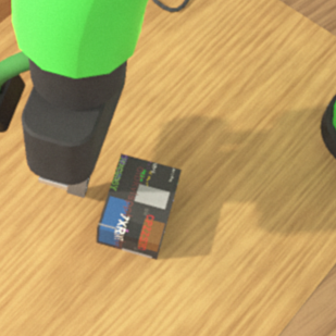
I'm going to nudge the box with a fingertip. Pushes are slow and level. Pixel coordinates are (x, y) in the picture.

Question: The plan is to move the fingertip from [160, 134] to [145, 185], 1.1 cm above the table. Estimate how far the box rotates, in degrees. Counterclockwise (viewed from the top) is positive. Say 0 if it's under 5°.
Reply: 0
